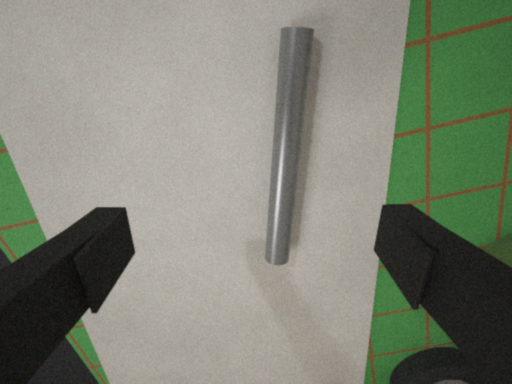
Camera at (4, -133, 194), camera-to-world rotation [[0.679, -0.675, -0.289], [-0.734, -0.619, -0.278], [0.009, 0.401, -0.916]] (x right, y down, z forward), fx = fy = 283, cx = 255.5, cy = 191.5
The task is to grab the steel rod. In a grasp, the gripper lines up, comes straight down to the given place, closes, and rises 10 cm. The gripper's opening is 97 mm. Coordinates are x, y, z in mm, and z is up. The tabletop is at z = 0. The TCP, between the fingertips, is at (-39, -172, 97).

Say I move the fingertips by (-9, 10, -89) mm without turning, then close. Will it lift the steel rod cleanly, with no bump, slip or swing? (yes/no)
yes
